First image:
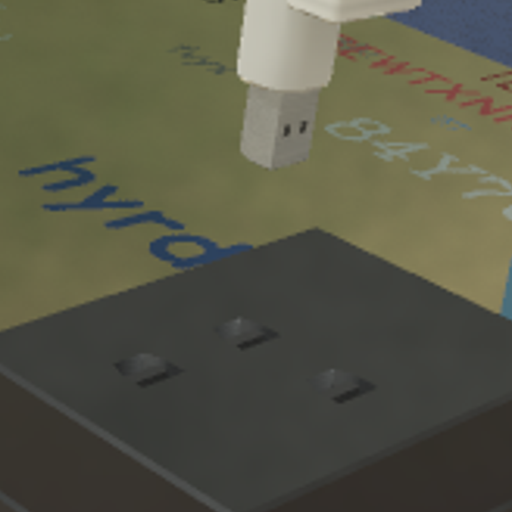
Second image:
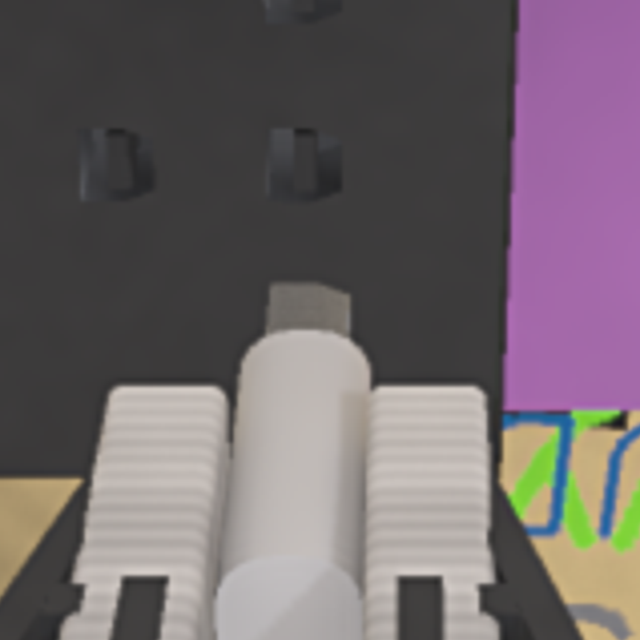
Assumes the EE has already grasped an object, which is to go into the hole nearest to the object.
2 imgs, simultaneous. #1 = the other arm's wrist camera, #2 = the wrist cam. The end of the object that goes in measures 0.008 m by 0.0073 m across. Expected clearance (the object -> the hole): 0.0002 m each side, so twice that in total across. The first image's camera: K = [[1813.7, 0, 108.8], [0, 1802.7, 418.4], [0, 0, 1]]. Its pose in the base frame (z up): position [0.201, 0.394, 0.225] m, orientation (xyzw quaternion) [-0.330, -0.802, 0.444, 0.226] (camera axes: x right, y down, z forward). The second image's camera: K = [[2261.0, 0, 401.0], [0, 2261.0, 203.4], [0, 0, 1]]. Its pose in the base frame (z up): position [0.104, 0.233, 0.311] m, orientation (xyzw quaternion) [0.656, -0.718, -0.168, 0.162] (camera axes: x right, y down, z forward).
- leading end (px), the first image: (270, 157)
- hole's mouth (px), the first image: (244, 332)
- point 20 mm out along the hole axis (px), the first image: (259, 211)
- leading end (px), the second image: (311, 319)
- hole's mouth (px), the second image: (304, 166)
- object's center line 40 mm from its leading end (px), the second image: (292, 587)
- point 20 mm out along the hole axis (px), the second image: (299, 257)
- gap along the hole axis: 27.5 mm
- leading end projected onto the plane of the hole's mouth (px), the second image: (317, 188)
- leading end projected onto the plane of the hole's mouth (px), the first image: (250, 325)
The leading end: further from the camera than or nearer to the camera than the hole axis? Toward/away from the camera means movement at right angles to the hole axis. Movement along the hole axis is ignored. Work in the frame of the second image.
further
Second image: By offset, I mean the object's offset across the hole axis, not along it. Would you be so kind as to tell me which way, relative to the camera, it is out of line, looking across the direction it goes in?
Away from the camera
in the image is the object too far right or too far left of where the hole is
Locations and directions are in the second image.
too far right
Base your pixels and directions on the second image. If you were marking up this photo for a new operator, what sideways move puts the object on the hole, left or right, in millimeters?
Left, 1.5 mm
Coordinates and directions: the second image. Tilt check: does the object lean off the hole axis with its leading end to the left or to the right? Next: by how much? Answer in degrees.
right, 1 deg
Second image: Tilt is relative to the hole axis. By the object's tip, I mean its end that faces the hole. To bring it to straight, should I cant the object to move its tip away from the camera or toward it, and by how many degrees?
Tip away from the camera, 2°
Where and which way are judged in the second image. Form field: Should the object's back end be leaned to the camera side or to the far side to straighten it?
The back end should be leaned 2° to the camera side.
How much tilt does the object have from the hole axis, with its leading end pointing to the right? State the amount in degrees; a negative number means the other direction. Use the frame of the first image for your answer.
-2
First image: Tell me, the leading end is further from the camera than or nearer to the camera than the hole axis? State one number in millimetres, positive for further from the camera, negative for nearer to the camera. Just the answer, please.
2.8
